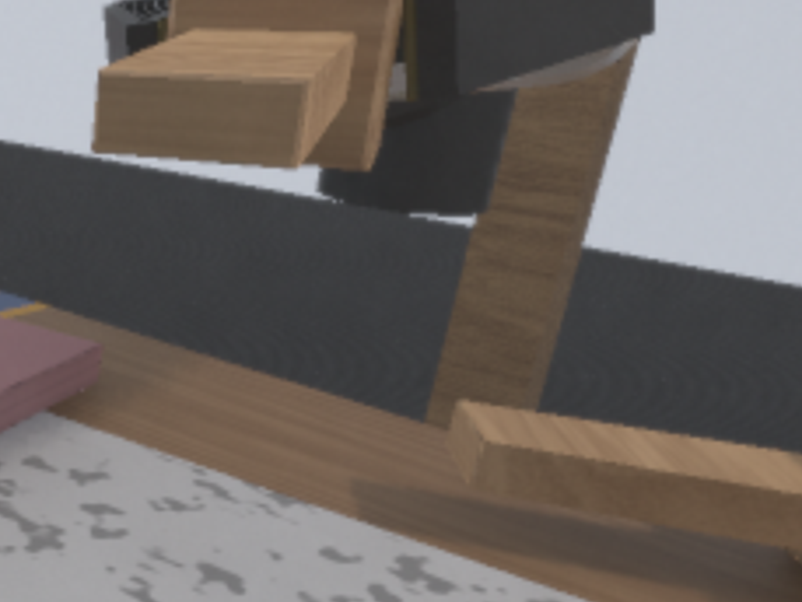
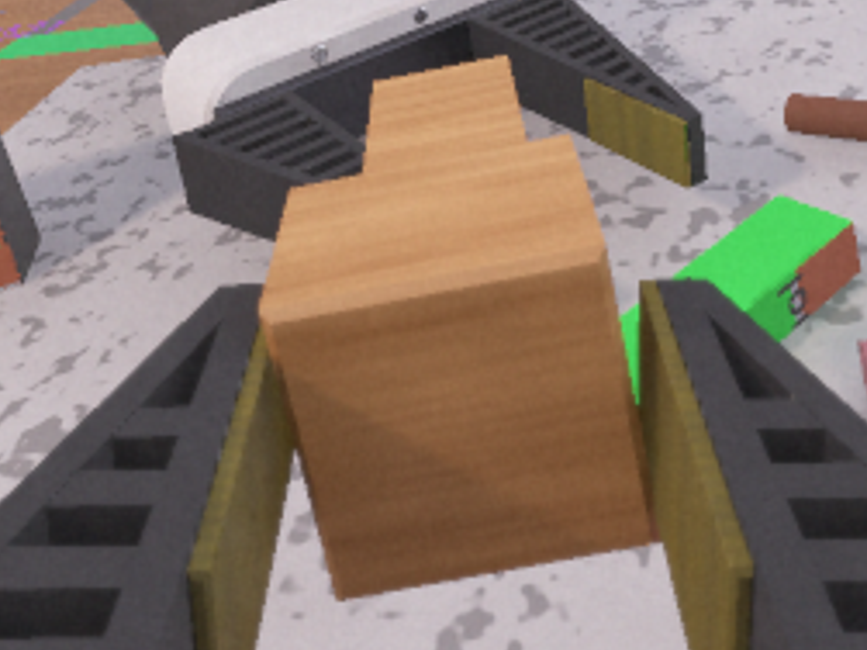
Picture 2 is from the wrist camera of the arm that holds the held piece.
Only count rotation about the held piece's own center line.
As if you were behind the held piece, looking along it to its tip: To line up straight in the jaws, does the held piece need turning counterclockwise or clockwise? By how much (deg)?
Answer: 10 degrees clockwise
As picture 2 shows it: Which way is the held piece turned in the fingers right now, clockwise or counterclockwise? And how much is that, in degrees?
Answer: 10 degrees counterclockwise
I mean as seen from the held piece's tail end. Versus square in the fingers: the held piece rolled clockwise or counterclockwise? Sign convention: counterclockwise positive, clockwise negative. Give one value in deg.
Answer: +10
